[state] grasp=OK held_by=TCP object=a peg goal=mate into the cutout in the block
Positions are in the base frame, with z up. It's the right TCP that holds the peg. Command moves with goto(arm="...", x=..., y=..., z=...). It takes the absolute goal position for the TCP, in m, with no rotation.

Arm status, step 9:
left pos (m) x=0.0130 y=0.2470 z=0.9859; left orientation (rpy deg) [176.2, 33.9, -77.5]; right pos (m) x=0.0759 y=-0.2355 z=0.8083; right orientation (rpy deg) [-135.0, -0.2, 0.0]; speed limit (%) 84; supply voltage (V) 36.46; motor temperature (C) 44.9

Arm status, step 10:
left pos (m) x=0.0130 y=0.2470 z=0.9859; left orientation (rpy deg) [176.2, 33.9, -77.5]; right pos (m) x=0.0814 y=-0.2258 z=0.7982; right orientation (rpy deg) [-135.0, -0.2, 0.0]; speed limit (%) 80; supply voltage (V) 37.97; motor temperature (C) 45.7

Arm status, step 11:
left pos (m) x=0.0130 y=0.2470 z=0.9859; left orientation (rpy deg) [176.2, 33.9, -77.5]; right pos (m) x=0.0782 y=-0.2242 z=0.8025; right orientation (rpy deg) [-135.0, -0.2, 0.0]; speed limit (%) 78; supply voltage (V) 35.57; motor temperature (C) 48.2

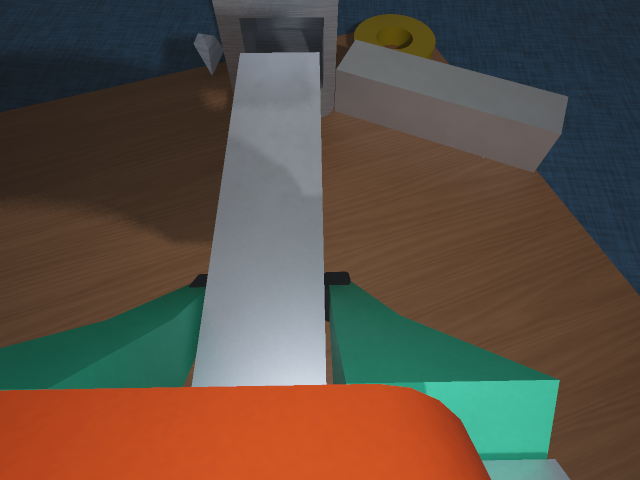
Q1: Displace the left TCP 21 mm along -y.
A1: goto(arm="left", x=0.0130, y=0.2260, z=0.9859)
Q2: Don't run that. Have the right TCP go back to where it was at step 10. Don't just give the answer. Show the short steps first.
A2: Now at x=0.0782 y=-0.2242 z=0.8025
Move by x=0.0032 y=-0.0016 z=-0.0043
x: 0.0782 + 0.0032 = 0.0814
y: -0.2242 - 0.0016 = -0.2258
z: 0.8025 - 0.0043 = 0.7982
Answer: goto(arm="right", x=0.0814, y=-0.2258, z=0.7982)
